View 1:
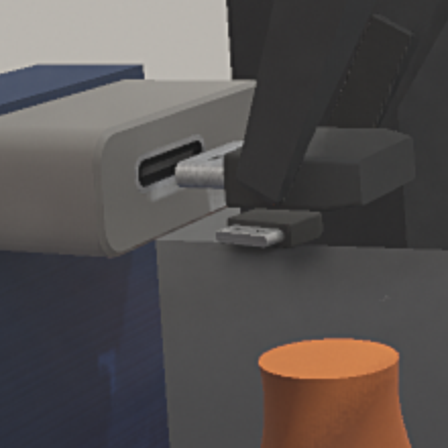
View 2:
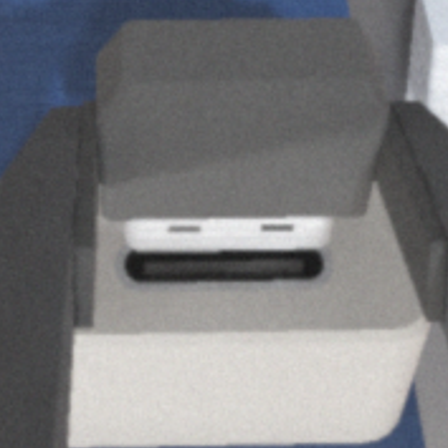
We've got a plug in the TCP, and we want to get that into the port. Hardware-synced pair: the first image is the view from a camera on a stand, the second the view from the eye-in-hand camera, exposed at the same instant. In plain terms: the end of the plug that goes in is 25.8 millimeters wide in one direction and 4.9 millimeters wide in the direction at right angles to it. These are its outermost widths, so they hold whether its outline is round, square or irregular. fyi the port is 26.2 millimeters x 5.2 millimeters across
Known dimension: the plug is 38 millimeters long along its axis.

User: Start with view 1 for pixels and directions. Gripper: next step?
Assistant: It's lined up and straight, so push it straight in.
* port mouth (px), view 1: [171, 163]
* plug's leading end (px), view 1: [206, 164]
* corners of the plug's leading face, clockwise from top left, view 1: [173, 163], [235, 140], [237, 164], [175, 189]
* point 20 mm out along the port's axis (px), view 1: [262, 166]
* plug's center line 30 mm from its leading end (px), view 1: [348, 168]
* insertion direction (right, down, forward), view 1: [-0.86, 0.06, 0.51]
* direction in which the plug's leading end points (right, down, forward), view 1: [-0.86, 0.06, 0.51]
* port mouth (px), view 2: [224, 263]
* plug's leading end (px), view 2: [227, 233]
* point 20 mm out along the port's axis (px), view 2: [231, 180]
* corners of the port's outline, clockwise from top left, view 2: [124, 247], [320, 243], [325, 280], [125, 283]
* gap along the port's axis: 7.9 mm
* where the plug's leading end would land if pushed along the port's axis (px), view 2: [225, 264]
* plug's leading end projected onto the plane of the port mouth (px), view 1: [170, 162]
